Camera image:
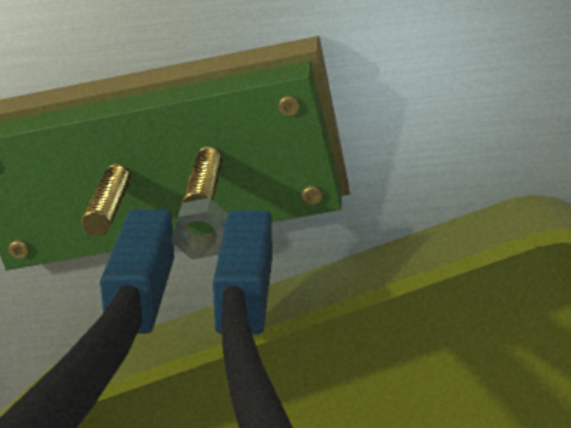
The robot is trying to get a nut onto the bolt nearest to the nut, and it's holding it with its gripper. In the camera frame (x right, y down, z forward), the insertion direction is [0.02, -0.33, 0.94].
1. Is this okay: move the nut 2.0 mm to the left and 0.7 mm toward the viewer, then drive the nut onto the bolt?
Yes. It's already straight, so go ahead.
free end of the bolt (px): (196, 205)
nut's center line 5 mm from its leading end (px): (199, 235)
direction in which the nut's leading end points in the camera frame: [0.02, -0.33, 0.94]
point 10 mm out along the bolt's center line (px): (188, 235)
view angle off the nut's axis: 34°
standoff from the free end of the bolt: 3.4 mm
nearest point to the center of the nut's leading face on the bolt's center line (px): (193, 215)
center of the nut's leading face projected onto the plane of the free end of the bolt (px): (205, 211)
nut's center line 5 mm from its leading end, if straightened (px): (199, 235)
